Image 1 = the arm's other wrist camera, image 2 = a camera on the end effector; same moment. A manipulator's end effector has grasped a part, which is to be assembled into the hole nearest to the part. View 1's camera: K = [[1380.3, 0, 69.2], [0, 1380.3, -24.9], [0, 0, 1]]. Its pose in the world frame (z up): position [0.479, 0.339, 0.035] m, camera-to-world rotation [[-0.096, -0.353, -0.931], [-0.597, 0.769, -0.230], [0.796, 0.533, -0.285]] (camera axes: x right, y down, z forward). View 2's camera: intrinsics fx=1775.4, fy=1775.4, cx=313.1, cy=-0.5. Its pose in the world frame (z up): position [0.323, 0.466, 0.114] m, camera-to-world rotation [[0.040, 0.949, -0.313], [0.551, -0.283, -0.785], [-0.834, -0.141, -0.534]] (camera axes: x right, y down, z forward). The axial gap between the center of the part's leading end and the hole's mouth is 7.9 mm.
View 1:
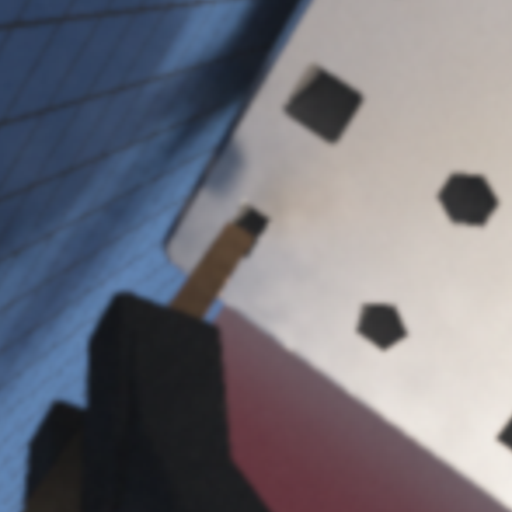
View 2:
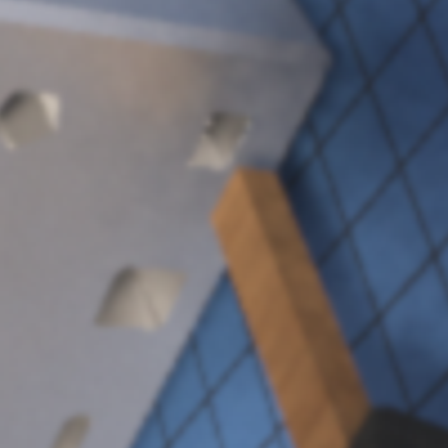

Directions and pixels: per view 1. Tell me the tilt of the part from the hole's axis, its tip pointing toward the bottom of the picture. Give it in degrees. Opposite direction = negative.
-0.6
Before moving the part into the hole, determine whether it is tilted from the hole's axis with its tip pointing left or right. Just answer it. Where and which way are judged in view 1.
Left
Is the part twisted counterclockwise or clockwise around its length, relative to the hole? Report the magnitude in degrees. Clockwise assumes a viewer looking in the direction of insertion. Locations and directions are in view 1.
0.1 degrees counterclockwise
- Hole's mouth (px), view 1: (245, 229)
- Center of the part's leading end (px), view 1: (230, 248)
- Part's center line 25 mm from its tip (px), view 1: (177, 326)
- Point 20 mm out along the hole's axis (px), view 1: (195, 283)
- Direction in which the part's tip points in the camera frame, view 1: [0.37, -0.21, 0.91]
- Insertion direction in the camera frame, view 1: [0.44, -0.19, 0.88]
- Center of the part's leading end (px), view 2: (241, 193)
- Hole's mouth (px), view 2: (220, 141)
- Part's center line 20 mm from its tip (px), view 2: (295, 332)
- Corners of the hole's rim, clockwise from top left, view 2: (215, 112), (252, 117), (225, 169), (188, 165)
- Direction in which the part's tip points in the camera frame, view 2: [-0.29, -0.59, 0.75]
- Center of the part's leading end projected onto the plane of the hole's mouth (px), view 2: (216, 144)
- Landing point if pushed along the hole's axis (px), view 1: (248, 228)
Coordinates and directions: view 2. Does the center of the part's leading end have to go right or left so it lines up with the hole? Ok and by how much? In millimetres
1 mm right
